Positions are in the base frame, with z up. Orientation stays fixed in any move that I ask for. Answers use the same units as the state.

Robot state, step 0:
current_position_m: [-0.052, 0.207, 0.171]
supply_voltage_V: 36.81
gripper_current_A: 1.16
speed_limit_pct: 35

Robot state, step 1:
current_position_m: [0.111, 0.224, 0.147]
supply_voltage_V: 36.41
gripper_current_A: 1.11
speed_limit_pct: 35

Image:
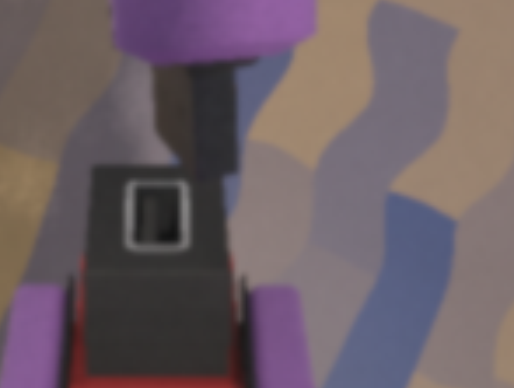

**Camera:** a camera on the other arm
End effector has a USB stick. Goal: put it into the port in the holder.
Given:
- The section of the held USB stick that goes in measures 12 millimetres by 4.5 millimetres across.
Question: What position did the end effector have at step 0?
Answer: [-0.052, 0.207, 0.171]

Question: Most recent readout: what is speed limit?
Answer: 35%

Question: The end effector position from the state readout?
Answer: [0.111, 0.224, 0.147]
